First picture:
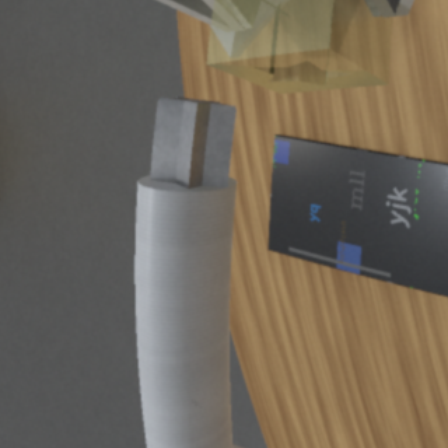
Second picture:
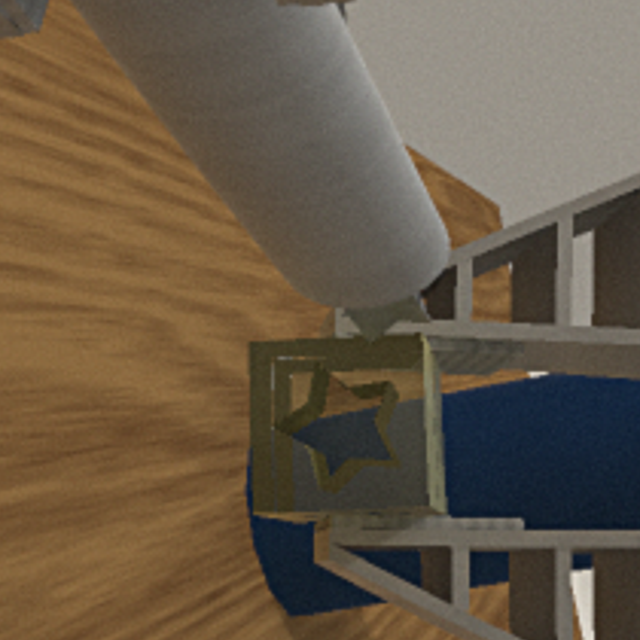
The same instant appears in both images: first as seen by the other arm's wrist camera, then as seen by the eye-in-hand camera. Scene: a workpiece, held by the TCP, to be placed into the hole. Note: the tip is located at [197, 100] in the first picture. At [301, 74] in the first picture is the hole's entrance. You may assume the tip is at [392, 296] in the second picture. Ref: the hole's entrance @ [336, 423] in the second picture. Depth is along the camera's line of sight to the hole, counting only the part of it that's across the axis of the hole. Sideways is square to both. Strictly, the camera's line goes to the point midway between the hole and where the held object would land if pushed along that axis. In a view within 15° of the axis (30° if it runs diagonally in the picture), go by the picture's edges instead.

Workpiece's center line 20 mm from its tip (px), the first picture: [185, 255]
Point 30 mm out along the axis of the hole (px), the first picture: [299, 313]
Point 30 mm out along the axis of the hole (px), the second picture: [278, 380]
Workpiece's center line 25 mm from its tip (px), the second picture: [315, 177]
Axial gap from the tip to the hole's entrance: 3.7 mm
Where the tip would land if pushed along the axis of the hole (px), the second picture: [396, 303]
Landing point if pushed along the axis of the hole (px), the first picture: [200, 72]

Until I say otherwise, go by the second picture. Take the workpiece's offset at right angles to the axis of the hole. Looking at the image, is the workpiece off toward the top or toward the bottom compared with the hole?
It's off toward the top of the image.

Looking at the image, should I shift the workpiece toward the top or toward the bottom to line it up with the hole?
Shift it toward the bottom of the image.

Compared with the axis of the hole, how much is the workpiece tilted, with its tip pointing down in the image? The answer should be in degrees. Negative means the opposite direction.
11.2

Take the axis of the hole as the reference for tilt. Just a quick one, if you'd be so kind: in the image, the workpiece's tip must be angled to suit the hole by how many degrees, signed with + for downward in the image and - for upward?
-11.2°

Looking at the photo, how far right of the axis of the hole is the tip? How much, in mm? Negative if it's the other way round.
5.6

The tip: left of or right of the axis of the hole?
Right

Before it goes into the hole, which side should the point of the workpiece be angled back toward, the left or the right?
It should be angled back toward the left.

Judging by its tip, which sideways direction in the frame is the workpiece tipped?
Right

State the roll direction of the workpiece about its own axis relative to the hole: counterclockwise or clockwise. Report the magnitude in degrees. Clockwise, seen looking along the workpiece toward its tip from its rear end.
4.3° clockwise

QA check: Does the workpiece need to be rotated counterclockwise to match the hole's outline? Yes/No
Yes
